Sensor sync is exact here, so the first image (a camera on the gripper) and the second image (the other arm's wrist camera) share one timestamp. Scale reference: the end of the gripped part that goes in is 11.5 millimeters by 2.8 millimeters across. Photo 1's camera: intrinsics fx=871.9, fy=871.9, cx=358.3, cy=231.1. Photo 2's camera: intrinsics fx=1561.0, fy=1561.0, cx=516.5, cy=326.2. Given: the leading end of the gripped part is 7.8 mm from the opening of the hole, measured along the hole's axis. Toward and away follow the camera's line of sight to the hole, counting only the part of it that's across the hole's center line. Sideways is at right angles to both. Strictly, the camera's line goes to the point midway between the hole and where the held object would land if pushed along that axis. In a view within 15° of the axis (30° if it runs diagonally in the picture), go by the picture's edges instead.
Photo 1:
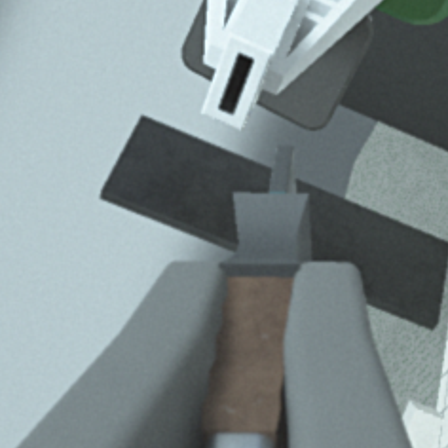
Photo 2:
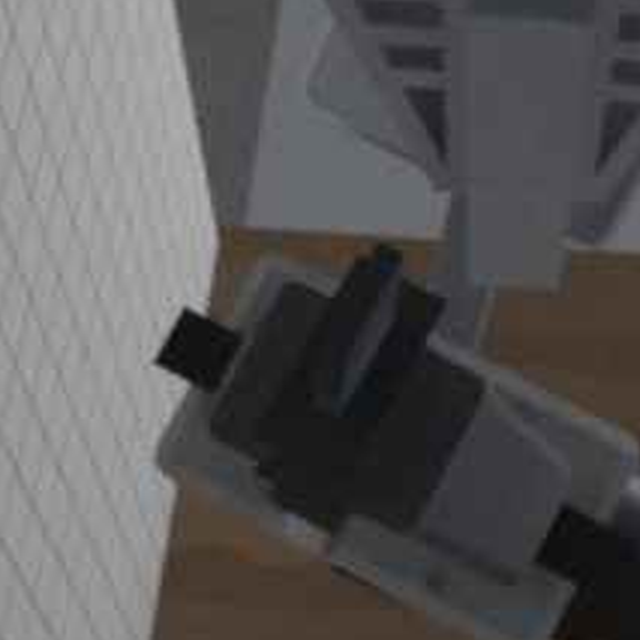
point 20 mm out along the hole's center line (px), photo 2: (513, 286)
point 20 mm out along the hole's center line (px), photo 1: (202, 150)
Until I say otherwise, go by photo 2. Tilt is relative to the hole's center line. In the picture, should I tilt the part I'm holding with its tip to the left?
Yes
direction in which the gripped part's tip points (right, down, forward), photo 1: [0.02, -0.65, 0.76]
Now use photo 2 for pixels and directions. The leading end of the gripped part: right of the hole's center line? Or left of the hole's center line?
left
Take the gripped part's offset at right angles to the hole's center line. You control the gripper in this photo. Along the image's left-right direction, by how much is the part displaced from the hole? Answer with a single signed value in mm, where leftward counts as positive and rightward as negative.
+14 mm
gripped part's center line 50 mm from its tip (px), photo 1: (251, 426)
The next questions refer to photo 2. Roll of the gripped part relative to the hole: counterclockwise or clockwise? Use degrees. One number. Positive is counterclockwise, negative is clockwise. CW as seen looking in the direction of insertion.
23
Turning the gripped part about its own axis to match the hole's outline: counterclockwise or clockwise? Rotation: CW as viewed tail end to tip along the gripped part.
clockwise
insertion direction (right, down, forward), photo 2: [0.03, -0.34, -0.94]
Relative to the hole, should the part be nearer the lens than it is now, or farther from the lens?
Farther
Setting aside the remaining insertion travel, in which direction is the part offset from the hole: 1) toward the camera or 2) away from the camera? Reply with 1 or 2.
1
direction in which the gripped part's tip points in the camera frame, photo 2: [0.15, -0.34, -0.93]
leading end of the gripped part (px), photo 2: (363, 297)
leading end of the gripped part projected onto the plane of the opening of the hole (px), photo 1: (295, 147)
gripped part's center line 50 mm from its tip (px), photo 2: (339, 450)
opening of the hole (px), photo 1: (235, 84)
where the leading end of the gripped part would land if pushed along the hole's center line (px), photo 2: (356, 263)
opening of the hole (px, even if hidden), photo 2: (518, 200)
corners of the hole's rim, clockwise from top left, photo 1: (238, 51), (255, 58), (233, 116), (217, 109)
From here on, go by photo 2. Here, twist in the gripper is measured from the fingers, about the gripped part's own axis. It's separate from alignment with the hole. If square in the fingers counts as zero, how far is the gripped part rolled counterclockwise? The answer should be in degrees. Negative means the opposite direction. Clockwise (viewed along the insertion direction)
0
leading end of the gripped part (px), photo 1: (286, 173)
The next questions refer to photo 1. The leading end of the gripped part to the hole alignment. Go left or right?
left
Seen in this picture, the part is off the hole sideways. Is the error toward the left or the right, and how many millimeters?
Toward the right, 13 mm
